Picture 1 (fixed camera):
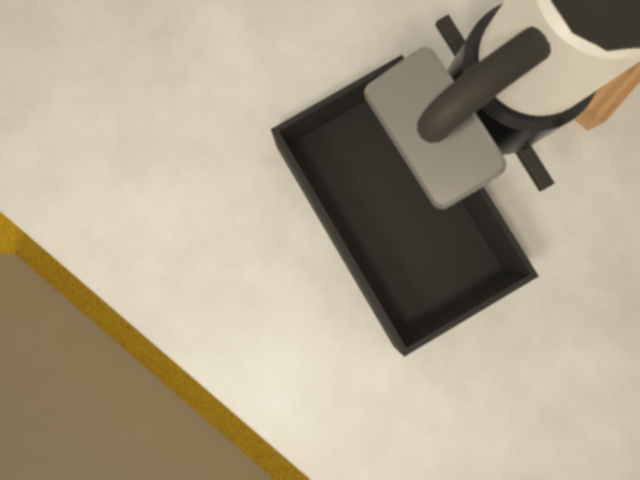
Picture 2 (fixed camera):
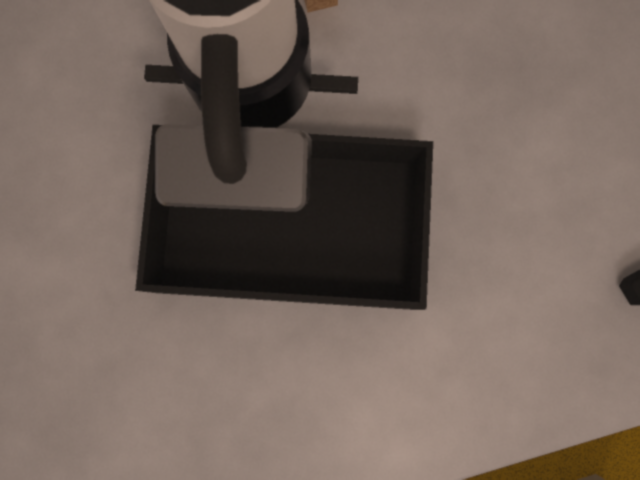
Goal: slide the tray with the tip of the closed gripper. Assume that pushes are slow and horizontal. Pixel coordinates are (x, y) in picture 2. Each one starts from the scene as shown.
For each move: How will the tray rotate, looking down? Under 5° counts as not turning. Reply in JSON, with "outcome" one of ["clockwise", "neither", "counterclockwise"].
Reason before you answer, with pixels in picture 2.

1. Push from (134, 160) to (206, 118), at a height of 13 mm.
Center of mass: (289, 222)
Looking along the push, its line passes 89 mm left of the center of mass.
Pushing on the left turns it clockwise.
Answer: {"outcome": "clockwise"}

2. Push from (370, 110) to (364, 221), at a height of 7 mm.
Center of mass: (289, 222)
Looking along the push, its line passes 49 mm left of the center of mass.
Pushing on the left turns it clockwise.
Answer: {"outcome": "clockwise"}

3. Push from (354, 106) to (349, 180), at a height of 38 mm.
Center of mass: (289, 222)
Looking along the push, its line passes 37 mm left of the center of mass.
Pushing on the left turns it clockwise.
Answer: {"outcome": "clockwise"}

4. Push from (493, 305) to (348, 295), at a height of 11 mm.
Center of mass: (289, 222)
Looking along the push, its line passes 45 mm left of the center of mass.
Pushing on the left turns it clockwise.
Answer: {"outcome": "clockwise"}

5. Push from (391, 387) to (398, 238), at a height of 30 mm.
Center of mass: (289, 222)
Looking along the push, its line passes 69 mm right of the center of mass.
Pushing on the right turns it counterclockwise.
Answer: {"outcome": "counterclockwise"}

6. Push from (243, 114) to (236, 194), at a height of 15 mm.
Center of mass: (289, 222)
Looking along the push, its line passes 35 mm right of the center of mass.
Pushing on the right turns it counterclockwise.
Answer: {"outcome": "counterclockwise"}

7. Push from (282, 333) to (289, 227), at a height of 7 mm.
Center of mass: (289, 222)
The line of the push goes through the center of mass.
That leaves almost no lever to turn it.
Answer: {"outcome": "neither"}

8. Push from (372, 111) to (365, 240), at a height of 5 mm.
Center of mass: (289, 222)
Looking along the push, its line passes 51 mm left of the center of mass.
Pushing on the left turns it clockwise.
Answer: {"outcome": "clockwise"}
